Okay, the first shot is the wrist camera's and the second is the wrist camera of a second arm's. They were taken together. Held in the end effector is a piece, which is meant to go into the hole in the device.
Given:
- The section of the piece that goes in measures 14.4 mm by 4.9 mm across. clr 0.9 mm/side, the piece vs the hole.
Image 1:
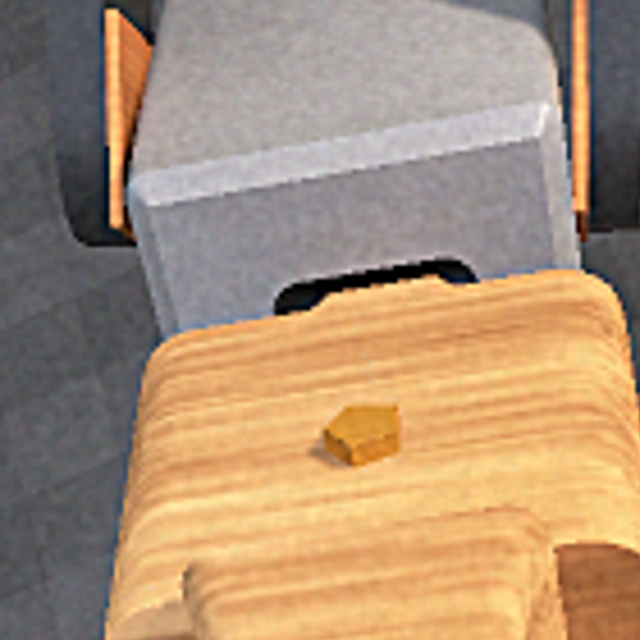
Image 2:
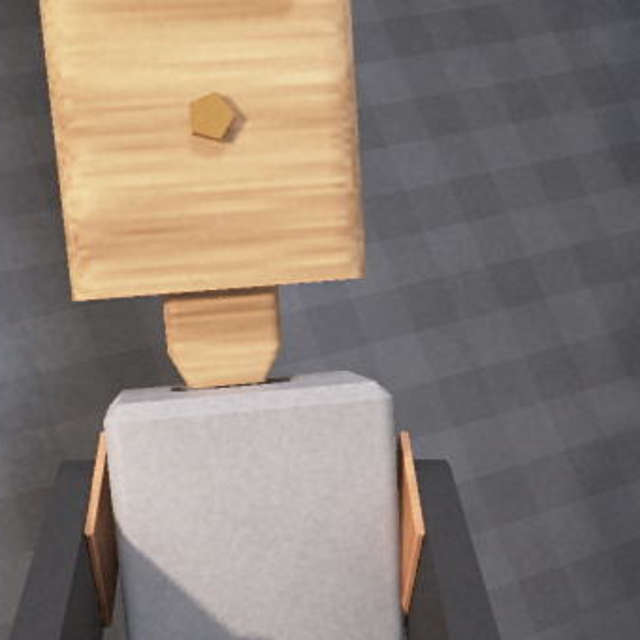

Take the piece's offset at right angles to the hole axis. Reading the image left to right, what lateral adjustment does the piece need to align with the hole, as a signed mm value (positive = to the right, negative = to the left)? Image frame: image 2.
+0.7 mm
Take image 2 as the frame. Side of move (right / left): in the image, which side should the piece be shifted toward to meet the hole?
Right
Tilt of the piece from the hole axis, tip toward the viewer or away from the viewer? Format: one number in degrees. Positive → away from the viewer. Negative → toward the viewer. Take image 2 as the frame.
0
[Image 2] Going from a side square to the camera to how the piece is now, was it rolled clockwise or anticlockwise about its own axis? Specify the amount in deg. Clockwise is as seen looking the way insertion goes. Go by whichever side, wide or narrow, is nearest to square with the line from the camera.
Anticlockwise, 4°
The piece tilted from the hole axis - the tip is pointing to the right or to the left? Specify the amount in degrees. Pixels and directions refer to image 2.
0°
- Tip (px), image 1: [385, 304]
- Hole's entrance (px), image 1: [376, 309]
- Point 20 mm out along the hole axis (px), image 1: [375, 447]
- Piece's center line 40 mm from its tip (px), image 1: [385, 608]
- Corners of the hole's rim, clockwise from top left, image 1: [266, 287], [472, 252], [485, 330], [284, 363]
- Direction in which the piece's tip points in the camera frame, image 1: [0.03, -0.70, 0.72]
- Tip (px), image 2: [228, 383]
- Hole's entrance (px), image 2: [233, 384]
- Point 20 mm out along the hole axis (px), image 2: [220, 224]
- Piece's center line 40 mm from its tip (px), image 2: [200, 52]
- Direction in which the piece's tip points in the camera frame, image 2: [0.08, 0.98, 0.17]
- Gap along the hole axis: 0.2 mm
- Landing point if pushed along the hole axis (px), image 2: [228, 385]
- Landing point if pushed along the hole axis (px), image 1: [385, 303]
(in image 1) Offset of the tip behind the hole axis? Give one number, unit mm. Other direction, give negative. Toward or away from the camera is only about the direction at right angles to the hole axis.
-0.5
